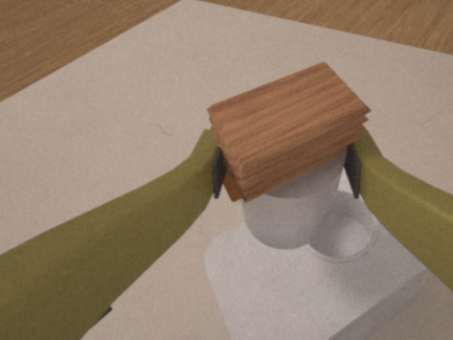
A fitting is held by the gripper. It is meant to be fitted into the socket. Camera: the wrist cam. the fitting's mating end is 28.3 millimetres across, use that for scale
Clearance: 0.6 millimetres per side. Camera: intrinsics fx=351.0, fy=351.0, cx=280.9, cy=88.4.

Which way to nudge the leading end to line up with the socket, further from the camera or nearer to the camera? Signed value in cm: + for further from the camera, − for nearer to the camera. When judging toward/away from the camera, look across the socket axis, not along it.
0.9
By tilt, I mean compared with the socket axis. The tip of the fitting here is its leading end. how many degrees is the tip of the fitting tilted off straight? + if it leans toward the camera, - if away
-8.2°
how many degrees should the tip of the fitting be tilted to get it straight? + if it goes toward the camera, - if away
+8.2°
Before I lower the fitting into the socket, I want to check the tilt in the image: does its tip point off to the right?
No
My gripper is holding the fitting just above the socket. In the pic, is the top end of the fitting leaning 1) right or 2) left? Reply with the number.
1
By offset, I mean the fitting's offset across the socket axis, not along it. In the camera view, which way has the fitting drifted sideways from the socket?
To the left
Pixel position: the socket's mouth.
(336, 220)
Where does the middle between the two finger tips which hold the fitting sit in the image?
(285, 141)
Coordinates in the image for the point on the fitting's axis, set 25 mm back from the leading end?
(286, 169)
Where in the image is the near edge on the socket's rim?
(343, 256)
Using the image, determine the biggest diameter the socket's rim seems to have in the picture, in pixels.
74
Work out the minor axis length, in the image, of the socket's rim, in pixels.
67
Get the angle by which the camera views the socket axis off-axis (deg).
30.6
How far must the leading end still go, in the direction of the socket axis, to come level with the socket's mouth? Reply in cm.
2.7 cm
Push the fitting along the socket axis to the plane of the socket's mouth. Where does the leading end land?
(293, 247)
